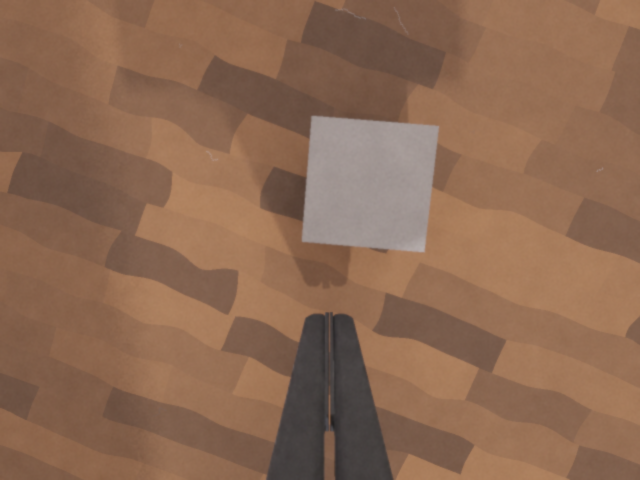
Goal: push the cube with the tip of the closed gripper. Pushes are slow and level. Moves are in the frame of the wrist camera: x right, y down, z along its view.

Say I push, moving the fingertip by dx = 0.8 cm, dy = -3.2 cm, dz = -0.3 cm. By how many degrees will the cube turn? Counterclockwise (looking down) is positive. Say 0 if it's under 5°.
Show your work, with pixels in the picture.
The push goes from [329, 321] to [355, 216].
In the picture, it goes mostly up.
The center of mass is at [362, 188].
The push's line passes through the center of mass.
Pushing up, through the center of mass, slides it with almost no turn.
Answer: 0

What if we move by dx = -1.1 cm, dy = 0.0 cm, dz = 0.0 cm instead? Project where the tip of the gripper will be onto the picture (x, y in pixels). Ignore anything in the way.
[292, 321]
